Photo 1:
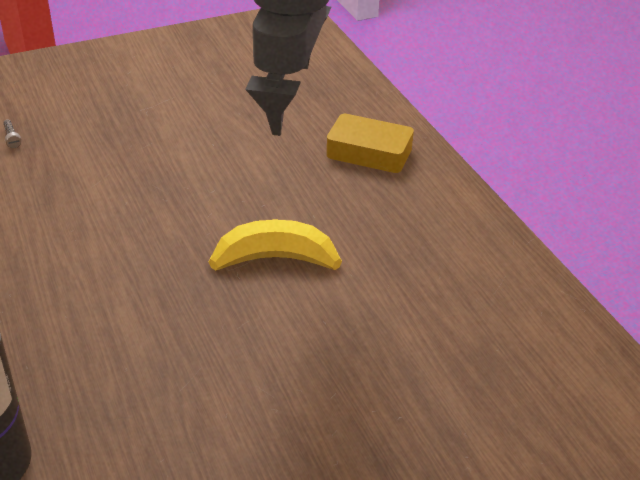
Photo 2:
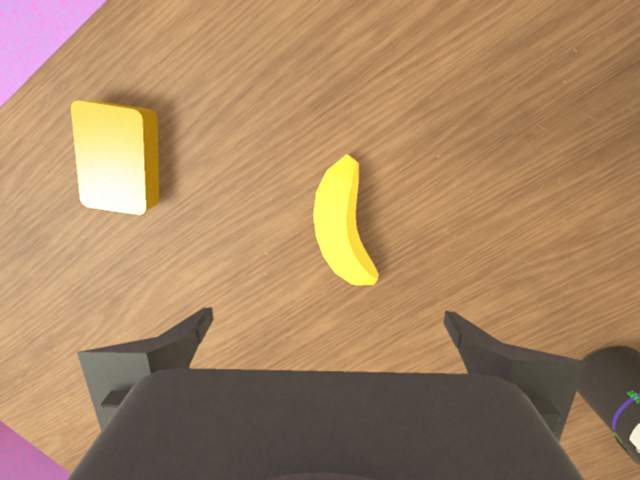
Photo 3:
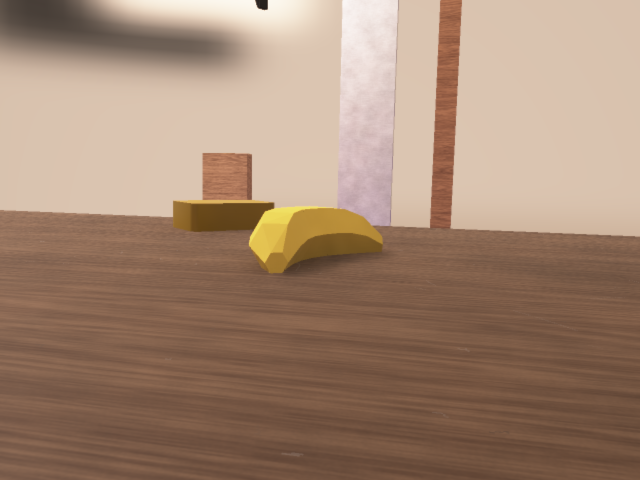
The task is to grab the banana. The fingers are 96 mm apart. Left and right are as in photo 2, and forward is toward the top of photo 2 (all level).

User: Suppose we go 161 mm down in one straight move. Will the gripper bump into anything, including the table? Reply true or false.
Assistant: true
